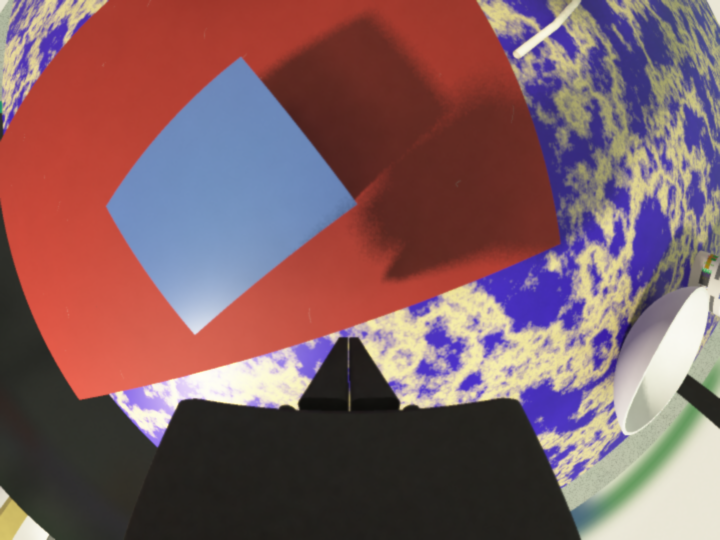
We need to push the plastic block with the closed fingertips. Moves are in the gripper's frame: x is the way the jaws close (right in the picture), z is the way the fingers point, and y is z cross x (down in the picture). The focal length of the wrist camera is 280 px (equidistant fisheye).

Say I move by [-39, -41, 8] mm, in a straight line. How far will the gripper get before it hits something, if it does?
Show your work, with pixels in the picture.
Path of the gripper's tip: [348, 340] to [252, 244]
Height above the table: 26 mm to 26 mm
After 37 mm, a finger hits the plastic block at [240, 292].
Answer: About 37 mm
